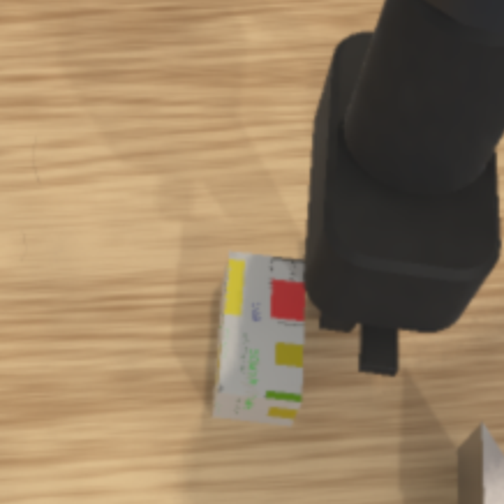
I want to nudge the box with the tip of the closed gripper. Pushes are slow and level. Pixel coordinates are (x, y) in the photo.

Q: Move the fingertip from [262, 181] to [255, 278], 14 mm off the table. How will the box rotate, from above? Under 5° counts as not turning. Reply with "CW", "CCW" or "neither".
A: neither
